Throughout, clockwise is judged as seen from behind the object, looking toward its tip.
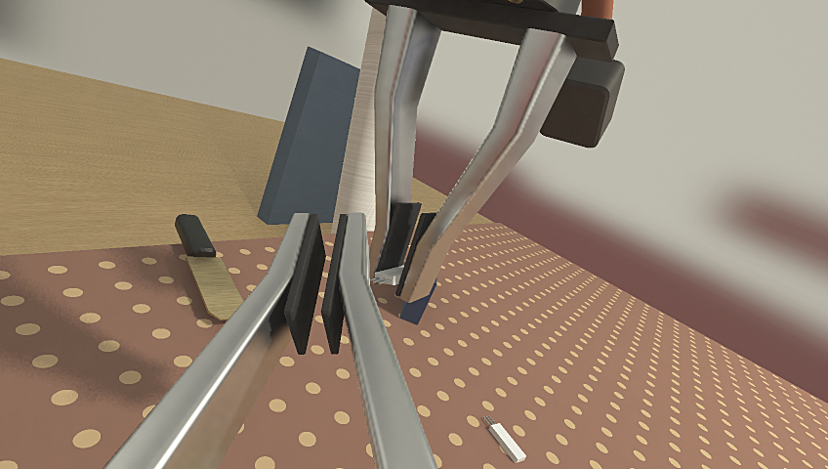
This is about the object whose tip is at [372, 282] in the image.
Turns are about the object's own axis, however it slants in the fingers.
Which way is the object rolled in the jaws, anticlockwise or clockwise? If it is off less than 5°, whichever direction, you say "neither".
clockwise
